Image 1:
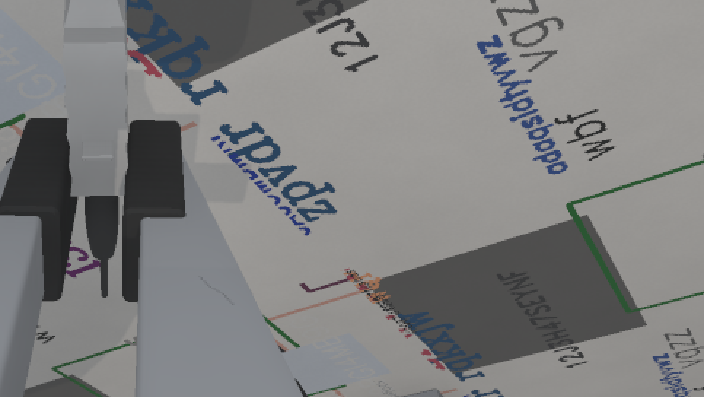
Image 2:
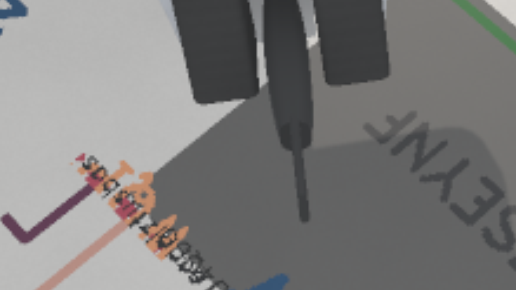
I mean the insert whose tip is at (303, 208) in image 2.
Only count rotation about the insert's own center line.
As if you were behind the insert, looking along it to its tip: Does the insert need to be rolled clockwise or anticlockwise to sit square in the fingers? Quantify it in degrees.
clockwise, 3°
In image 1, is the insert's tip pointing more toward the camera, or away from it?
away
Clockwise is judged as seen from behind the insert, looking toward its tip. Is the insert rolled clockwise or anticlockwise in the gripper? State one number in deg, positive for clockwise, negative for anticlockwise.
-3
